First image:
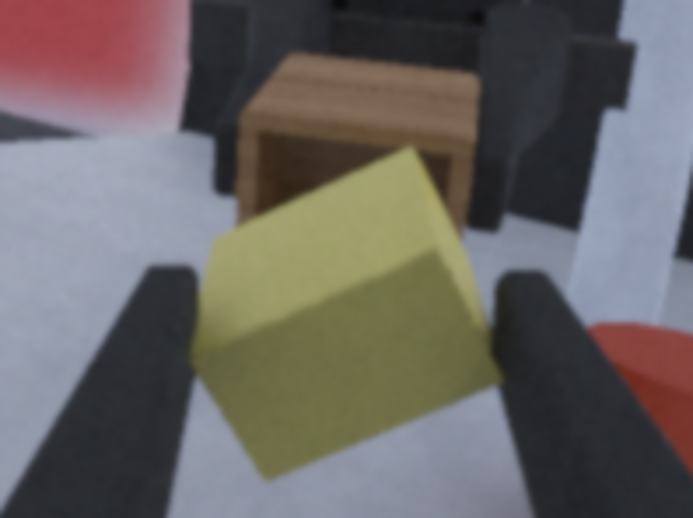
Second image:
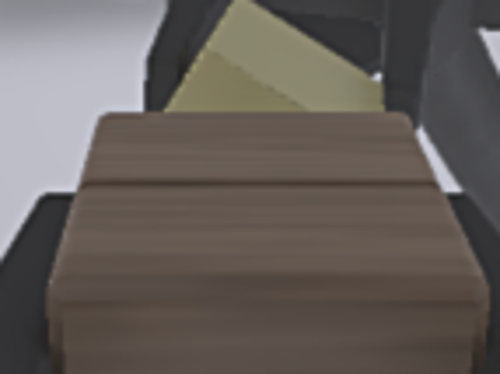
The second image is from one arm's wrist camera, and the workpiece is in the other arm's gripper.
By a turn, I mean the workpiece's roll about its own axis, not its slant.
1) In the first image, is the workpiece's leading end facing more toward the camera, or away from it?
away
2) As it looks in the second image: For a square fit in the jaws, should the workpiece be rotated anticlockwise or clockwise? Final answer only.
anticlockwise
